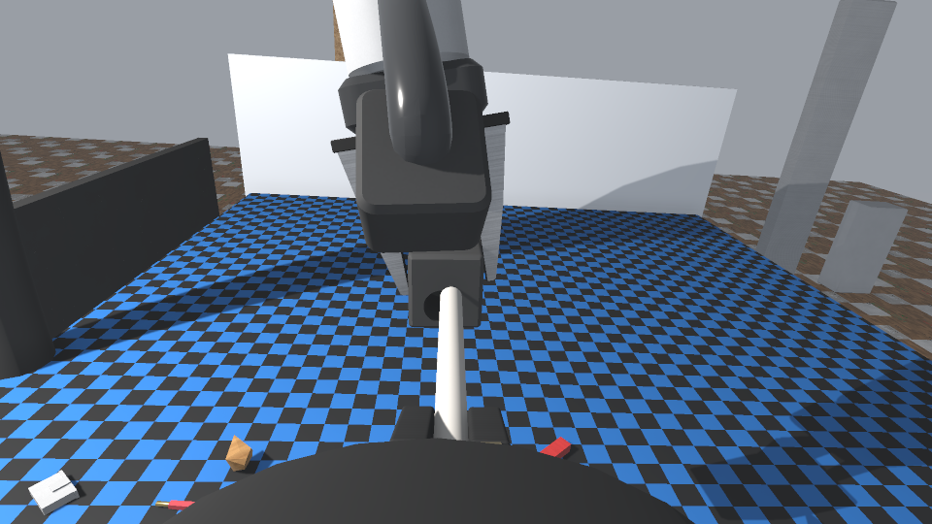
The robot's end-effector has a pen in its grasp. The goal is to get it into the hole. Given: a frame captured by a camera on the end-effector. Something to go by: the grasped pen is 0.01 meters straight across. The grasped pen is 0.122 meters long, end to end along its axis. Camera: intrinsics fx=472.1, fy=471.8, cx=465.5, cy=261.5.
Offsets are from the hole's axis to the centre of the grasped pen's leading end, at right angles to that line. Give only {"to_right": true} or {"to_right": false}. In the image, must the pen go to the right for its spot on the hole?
{"to_right": false}
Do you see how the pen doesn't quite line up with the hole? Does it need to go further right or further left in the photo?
It needs to go further left.
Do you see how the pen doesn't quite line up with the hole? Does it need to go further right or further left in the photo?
It needs to go further left.
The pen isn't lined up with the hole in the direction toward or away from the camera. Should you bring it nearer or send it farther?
Farther
